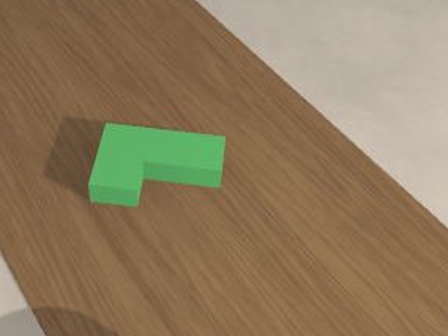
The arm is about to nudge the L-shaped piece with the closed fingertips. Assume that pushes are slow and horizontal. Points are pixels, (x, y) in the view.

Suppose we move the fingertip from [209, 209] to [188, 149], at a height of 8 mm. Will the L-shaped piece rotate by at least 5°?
Yes.
